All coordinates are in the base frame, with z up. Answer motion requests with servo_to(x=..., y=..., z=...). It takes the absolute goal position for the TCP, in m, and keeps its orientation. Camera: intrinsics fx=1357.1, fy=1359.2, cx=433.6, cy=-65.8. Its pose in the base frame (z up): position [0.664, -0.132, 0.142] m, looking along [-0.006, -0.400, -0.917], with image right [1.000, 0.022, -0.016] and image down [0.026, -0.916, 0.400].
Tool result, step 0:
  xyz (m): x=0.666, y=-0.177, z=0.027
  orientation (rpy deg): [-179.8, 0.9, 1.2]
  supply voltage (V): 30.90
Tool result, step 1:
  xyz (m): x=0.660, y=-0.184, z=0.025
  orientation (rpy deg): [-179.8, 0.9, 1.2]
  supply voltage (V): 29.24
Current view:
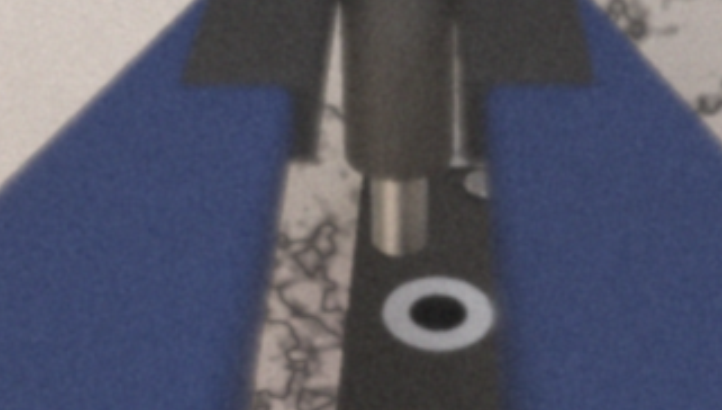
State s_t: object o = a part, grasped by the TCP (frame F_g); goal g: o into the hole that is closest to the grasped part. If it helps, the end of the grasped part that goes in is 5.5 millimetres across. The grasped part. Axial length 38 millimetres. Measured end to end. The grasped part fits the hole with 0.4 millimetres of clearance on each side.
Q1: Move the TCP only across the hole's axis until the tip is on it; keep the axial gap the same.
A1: servo_to(x=0.664, y=-0.184, z=0.024)

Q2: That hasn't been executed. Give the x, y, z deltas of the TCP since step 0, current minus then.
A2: x=-0.006, y=-0.007, z=-0.002
